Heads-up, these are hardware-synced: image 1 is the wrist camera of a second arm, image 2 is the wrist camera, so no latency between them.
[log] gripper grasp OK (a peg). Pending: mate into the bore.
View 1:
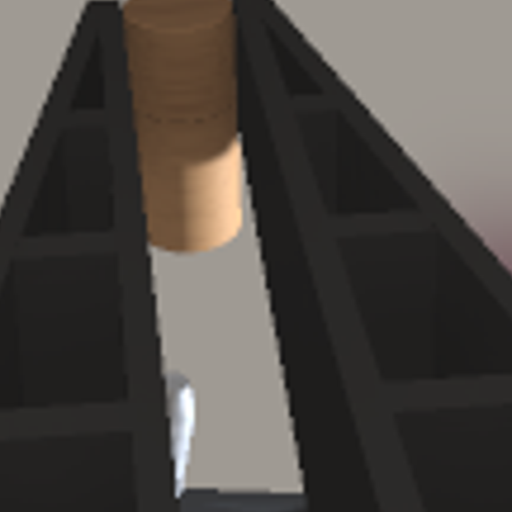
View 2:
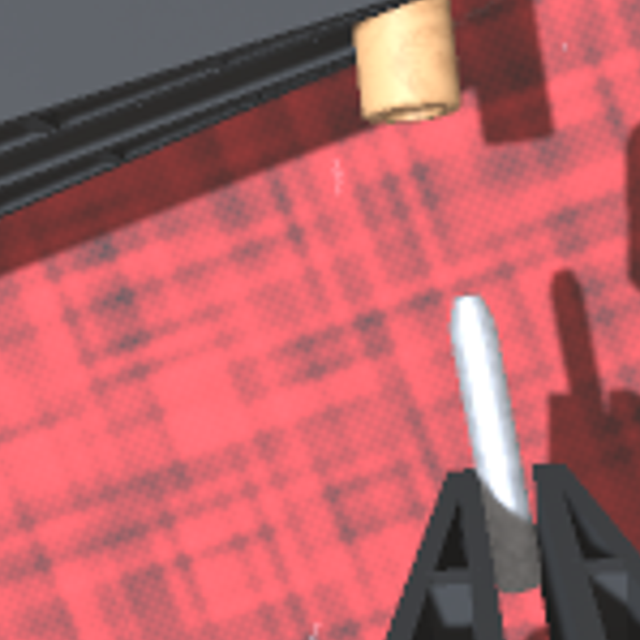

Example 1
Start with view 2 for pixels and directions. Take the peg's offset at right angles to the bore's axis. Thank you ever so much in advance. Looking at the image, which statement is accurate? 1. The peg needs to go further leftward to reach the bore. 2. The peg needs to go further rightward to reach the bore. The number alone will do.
1
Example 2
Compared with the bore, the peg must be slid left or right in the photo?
Left
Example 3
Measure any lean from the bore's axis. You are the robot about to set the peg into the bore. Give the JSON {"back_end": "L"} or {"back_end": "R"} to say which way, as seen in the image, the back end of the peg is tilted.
{"back_end": "R"}
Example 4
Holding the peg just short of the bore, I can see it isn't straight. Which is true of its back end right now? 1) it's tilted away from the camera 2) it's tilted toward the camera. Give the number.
1
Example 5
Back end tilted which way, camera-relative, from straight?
Away from the camera.
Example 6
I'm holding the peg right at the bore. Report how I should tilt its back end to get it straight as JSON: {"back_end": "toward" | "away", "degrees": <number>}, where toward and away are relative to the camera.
{"back_end": "toward", "degrees": 10.2}
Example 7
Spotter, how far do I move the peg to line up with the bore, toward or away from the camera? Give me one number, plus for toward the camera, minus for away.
+1.5 mm
